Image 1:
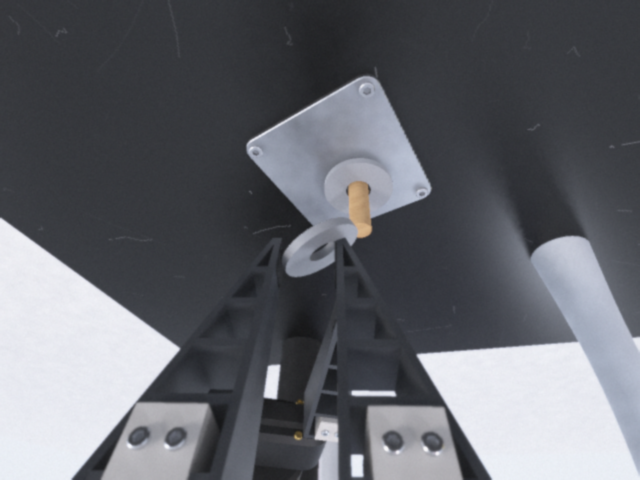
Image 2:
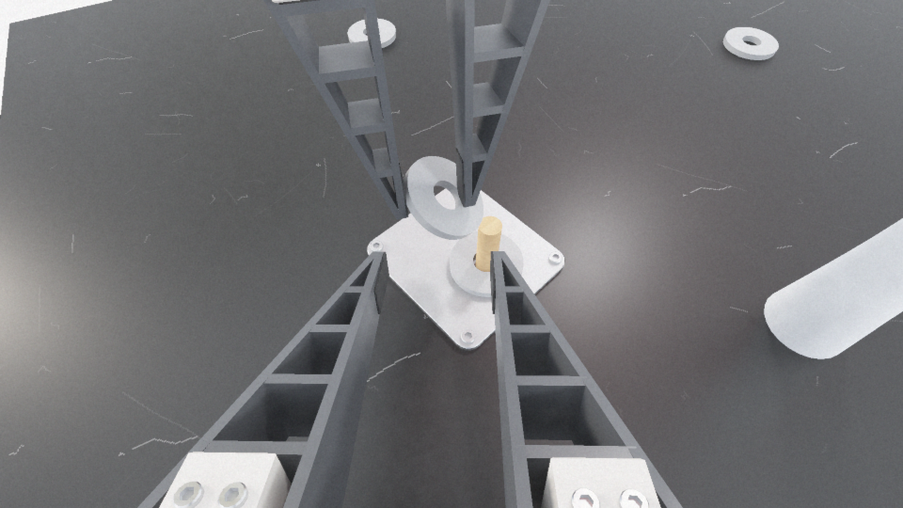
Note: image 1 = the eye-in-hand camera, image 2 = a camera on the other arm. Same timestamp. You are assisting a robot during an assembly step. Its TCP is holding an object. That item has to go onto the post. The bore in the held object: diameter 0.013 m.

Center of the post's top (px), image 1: (360, 230)
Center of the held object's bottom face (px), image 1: (318, 244)
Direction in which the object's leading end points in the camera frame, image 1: [-0.50, -0.76, 0.41]
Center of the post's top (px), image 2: (490, 225)
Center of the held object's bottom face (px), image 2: (442, 199)
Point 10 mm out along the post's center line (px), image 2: (492, 210)
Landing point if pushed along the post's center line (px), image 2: (442, 221)
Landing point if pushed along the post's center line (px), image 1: (319, 220)
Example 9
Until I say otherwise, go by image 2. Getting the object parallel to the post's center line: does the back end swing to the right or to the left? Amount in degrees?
Left, 34 degrees
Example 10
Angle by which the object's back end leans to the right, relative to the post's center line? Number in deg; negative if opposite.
+34
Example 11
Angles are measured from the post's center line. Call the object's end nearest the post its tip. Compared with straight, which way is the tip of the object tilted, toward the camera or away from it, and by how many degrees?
Away from the camera, 4°
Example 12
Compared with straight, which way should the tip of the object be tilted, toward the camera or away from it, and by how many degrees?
Toward the camera, 4°
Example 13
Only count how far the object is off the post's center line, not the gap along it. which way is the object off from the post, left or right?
left
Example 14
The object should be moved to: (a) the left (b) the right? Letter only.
b
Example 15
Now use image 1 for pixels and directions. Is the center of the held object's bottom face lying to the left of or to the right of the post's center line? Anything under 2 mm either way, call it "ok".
Left
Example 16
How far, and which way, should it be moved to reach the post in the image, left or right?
19.2 mm right
